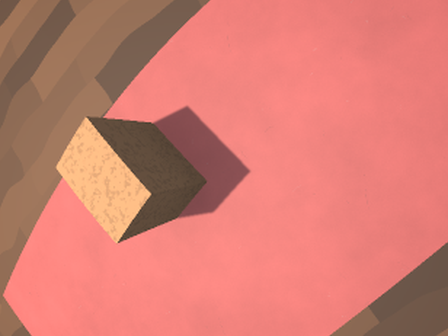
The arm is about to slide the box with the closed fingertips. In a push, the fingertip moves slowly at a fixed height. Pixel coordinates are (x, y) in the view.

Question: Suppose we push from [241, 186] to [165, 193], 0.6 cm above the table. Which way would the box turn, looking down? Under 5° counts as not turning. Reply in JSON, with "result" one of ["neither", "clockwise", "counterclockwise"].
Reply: {"result": "clockwise"}
